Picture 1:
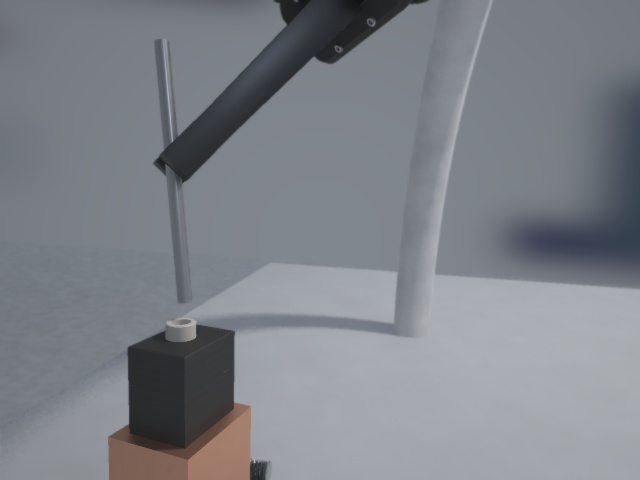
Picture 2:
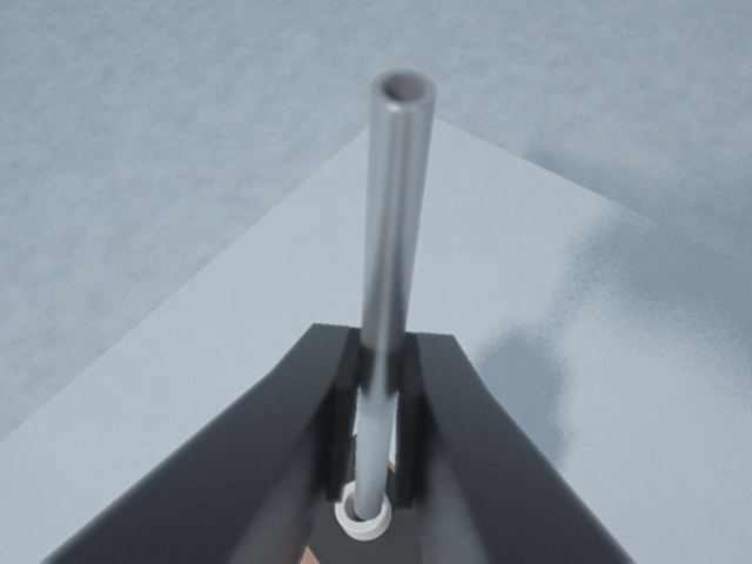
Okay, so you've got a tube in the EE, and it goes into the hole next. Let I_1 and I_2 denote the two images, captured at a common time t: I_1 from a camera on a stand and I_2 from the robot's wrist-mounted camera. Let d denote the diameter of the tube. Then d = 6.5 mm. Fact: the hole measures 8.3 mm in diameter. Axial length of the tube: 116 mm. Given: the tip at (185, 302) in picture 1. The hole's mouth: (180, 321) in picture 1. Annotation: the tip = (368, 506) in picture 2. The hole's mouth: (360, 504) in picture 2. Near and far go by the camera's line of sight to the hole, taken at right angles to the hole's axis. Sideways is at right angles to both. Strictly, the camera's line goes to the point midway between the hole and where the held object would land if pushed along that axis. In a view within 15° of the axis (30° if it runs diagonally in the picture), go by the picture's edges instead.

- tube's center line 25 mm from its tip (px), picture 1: (180, 245)
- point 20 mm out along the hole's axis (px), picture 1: (180, 276)
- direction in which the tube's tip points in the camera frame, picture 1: [0.09, 1.00, -0.02]
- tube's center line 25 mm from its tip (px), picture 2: (372, 462)
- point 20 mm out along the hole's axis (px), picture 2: (344, 475)
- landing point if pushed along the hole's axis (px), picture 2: (373, 516)
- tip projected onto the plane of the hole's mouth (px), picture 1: (185, 319)
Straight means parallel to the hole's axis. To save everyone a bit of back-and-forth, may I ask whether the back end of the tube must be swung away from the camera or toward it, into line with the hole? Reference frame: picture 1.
Toward
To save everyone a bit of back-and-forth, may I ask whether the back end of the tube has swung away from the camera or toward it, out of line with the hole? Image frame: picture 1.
Away
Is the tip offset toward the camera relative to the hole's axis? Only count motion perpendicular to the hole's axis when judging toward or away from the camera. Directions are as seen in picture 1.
no
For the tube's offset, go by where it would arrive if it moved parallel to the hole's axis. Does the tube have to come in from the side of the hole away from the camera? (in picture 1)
Yes
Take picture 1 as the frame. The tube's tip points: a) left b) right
b
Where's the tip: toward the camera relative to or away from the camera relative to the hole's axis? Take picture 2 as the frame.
toward
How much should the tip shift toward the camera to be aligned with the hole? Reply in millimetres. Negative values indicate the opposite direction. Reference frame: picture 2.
-4.1
